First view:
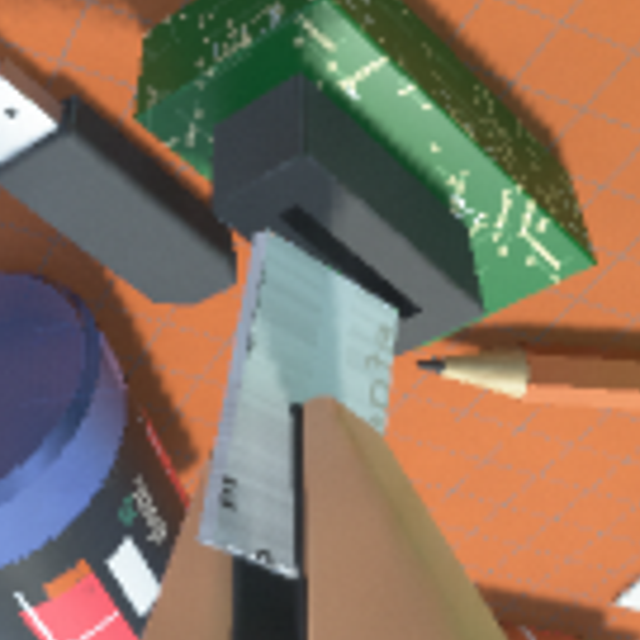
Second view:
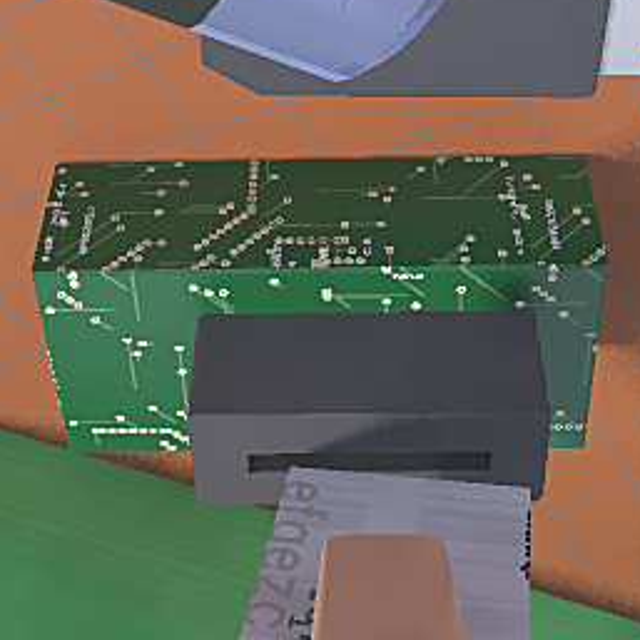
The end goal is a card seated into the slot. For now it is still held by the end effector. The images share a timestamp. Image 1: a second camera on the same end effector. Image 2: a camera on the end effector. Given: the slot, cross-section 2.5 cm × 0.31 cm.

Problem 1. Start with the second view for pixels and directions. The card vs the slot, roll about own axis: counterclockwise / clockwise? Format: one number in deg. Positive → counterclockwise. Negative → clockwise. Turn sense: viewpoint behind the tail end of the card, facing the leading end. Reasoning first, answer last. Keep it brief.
Across its leading end, its midline runs from [290, 474] to [530, 496]
Matched to the slot, that would run from [290, 474] to [530, 496]
So it's rolled about 0°
Final answer: 0
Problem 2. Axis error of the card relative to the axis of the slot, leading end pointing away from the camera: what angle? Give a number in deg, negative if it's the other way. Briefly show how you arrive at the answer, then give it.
If it were straight, the card would be seen about 54° from end-on
It's seen about 34° from end-on
Its tail end leans 54 - 34 = 20° toward the camera, so its leading end points away from the camera
Final answer: 20
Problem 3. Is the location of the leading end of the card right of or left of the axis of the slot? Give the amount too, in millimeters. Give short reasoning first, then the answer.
Leading end at [408, 485], slot at [368, 462]
Gap along the axis ≈ 3.3 mm
Pushed straight in, it lands at [407, 458]
Its miss has a component of 38.7 px right
Scale that way ≈ 9.8 px/mm
Offset = 38.7 / 9.8 = 3.9 mm
Final answer: right, 3.9 mm
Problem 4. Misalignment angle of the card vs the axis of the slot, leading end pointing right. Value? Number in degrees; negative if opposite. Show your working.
Leading end at [408, 485]
10 mm back along its center line: [399, 547]
If it were straight, that would be at [413, 575]
The difference has a component of 13.1 px left
At about 10.66 px/mm, that's 13.1 / 10.66 = 1.2 mm
Its tail end leans asin(1.2 / 10) = 7° that way, so its leading end points right
Final answer: 7
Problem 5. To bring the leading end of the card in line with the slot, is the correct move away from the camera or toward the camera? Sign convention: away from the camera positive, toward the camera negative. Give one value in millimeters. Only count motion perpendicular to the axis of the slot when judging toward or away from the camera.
0.6
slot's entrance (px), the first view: [352, 265]
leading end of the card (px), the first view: [329, 272]
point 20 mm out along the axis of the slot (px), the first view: [366, 414]
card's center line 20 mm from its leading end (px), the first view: [303, 450]
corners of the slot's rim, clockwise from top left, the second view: [246, 454], [491, 452], [490, 470], [248, 472]
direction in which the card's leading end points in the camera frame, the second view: [0.16, -0.28, 0.94]
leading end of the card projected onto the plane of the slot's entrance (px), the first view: [328, 250]
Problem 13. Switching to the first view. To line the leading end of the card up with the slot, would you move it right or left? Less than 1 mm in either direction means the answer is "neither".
right
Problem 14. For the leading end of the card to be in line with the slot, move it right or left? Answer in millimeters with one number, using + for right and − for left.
2.8
